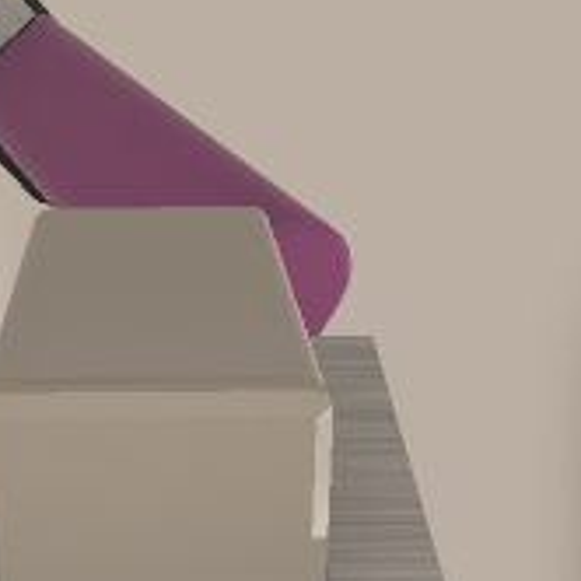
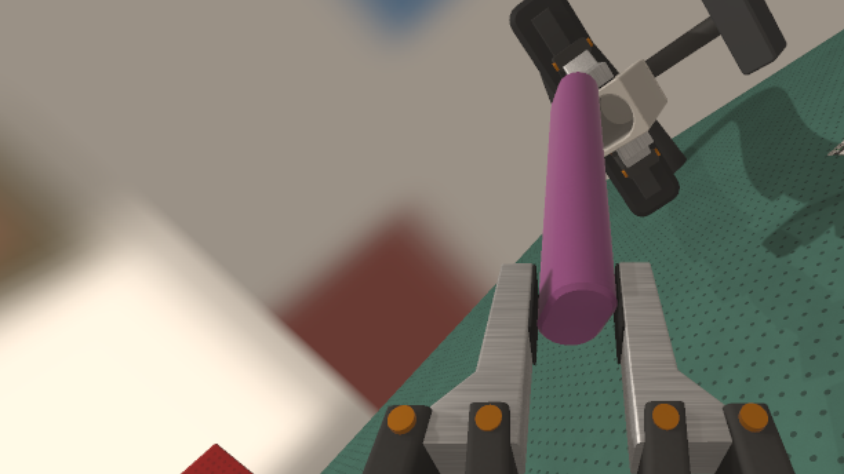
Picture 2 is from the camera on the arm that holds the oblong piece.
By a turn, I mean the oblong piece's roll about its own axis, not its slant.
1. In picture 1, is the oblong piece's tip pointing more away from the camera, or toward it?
toward
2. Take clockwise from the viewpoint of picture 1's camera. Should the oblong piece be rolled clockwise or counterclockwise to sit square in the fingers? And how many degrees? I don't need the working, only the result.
20.4° clockwise
